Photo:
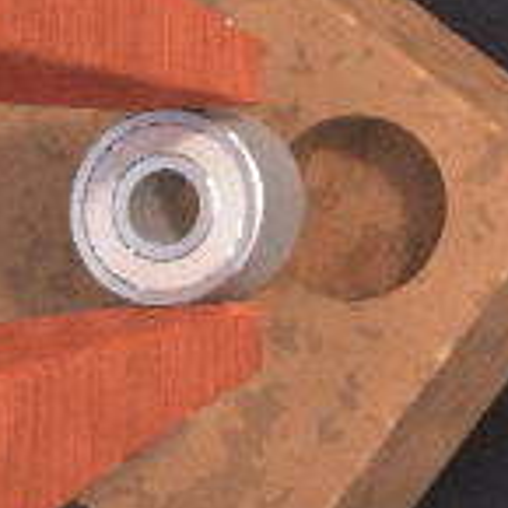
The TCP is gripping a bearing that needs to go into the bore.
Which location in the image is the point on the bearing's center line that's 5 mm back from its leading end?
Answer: [177, 206]
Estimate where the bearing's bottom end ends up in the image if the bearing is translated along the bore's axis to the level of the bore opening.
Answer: [255, 204]
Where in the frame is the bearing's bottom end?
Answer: [212, 205]
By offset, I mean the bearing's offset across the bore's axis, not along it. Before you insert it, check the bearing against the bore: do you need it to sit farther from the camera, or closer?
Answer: Closer
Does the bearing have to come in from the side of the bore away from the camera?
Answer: Yes
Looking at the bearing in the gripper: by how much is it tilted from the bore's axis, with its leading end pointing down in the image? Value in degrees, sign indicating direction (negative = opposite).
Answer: 0
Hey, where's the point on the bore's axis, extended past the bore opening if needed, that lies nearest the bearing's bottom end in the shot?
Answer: [317, 209]
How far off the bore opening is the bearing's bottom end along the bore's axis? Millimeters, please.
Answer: 7.3 mm
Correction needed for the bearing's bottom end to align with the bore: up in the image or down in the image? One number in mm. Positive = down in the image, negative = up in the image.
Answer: 0.7
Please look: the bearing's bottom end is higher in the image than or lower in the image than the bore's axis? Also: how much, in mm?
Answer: higher, 0.7 mm
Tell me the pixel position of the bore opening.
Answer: [354, 207]
